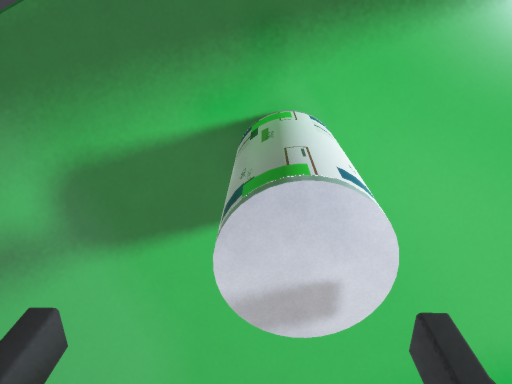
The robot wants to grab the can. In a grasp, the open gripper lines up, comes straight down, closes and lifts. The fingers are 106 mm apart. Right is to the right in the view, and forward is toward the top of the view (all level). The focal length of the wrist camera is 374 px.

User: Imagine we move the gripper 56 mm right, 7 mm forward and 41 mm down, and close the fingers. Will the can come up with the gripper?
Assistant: No
